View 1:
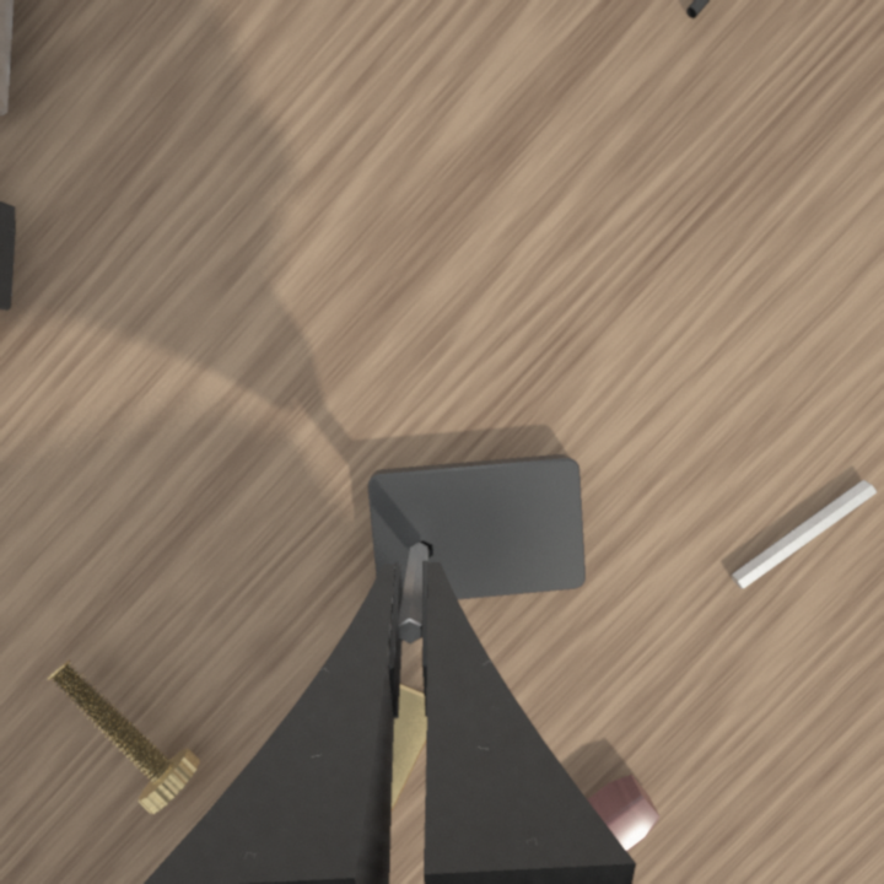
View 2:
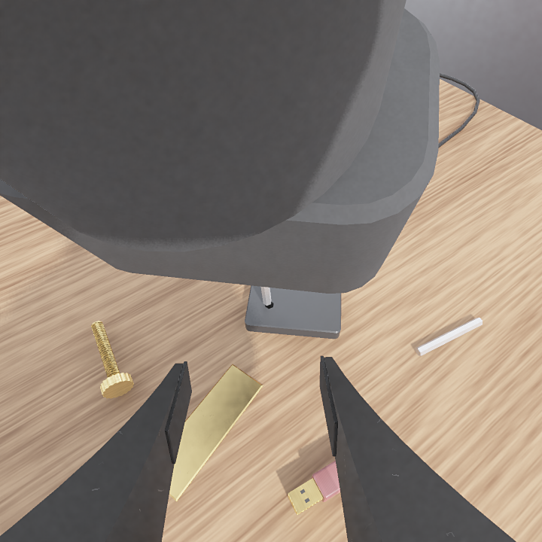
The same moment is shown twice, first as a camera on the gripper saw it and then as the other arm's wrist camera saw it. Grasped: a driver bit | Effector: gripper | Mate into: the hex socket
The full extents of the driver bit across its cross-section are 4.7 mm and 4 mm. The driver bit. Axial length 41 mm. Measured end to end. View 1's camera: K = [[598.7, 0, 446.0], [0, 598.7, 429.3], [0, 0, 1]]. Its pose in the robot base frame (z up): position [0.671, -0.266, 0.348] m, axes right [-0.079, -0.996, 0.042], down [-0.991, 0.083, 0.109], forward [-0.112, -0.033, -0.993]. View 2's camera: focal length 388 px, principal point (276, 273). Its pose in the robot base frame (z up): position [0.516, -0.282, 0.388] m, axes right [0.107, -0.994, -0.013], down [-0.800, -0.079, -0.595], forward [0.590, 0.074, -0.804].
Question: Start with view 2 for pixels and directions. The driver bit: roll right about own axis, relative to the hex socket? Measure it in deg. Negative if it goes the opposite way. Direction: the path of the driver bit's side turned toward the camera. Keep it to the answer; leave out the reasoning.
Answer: -2
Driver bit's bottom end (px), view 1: (419, 551)
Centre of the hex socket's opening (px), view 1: (423, 550)
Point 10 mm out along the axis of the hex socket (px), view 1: (423, 564)
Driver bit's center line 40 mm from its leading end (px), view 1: (410, 628)
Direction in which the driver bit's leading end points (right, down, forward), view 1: [-0.01, -0.13, 0.99]
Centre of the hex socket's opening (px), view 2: (269, 304)
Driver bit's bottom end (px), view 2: (267, 302)
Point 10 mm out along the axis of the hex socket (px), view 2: (268, 294)
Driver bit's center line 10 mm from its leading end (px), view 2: (266, 292)
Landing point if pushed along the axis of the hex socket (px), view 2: (267, 304)
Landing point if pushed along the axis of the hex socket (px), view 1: (419, 549)

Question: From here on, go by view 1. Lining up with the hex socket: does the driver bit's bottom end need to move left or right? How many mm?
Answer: Right, 1.1 mm

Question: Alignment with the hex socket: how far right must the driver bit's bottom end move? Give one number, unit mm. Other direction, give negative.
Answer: 1.1
